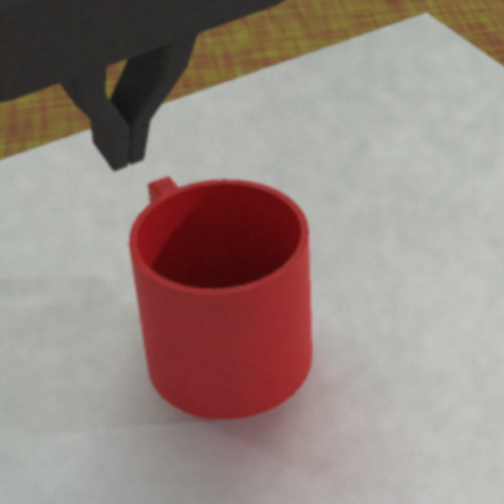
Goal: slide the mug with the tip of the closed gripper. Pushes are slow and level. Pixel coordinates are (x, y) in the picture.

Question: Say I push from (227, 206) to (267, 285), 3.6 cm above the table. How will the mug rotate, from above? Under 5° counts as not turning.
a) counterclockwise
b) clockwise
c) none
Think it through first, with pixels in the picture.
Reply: In the picture, it goes mostly down.
The center of mass is at (220, 300). Projected to the push's height, it's at (219, 295).
The push's line passes right of the center of mass.
Pushing down, right of the center of mass, turns it clockwise.
Answer: b
